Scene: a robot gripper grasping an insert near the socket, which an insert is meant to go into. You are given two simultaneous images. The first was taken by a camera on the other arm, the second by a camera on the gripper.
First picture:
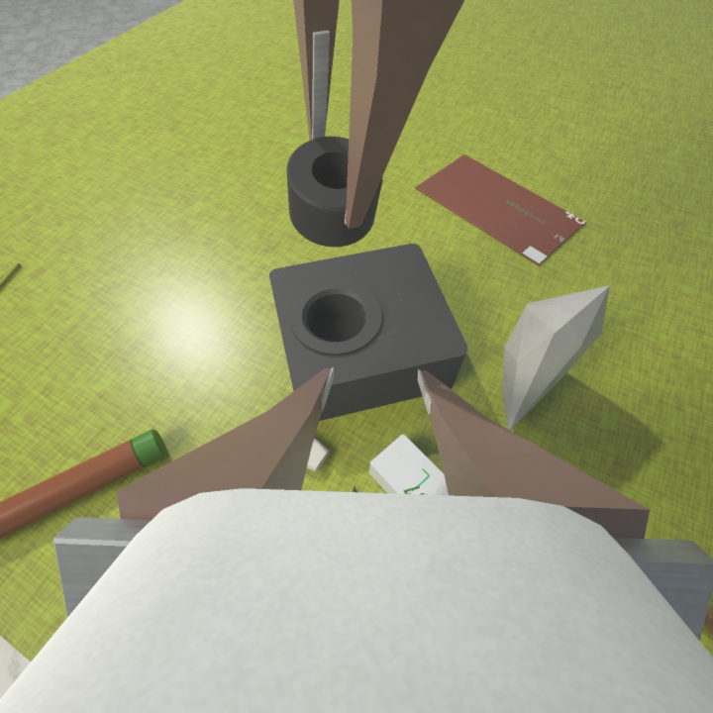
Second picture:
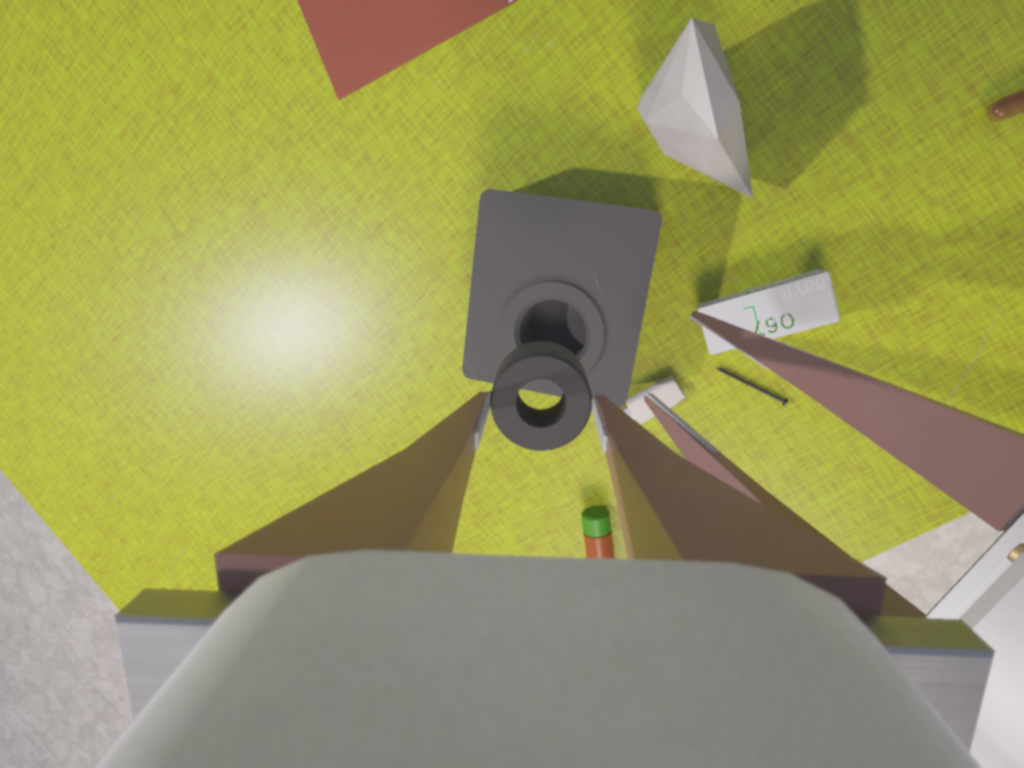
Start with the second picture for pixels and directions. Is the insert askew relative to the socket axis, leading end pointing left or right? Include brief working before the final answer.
Leading end at (540, 386)
10 mm back along its center line: (540, 395)
If it were straight, that would be at (534, 395)
The difference has a component of 6.2 px right
At about 3.13 px/mm, that's 6.2 / 3.13 = 2.0 mm
Its tail end leans asin(2.0 / 10) = 12° that way, so its leading end points left
Final answer: Left
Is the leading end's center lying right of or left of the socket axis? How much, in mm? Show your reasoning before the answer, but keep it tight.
Leading end at (540, 386), socket at (551, 334)
Gap along the axis ≈ 74.4 mm
Pushed straight in, it lands at (574, 341)
Its miss has a component of 22.6 px right
Scale that way ≈ 2.19 px/mm
Offset = 22.6 / 2.19 = 10.3 mm
Final answer: Right, 10.3 mm
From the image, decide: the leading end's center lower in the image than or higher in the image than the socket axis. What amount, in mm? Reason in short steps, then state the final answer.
Leading end at (540, 386), socket at (551, 334)
Gap along the axis ≈ 74.4 mm
Pushed straight in, it lands at (574, 341)
Its miss has a component of 5.9 px down in the image
Scale that way ≈ 2.17 px/mm
Offset = 5.9 / 2.17 = 2.7 mm
Final answer: Lower, 2.7 mm
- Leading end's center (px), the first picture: (332, 211)
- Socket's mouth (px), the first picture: (336, 314)
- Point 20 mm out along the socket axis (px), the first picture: (334, 289)
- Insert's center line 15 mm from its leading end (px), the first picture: (334, 180)
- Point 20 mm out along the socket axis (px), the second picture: (542, 343)
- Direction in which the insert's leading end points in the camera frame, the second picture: [0.04, -0.24, 0.97]
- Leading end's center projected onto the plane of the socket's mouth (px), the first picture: (338, 331)
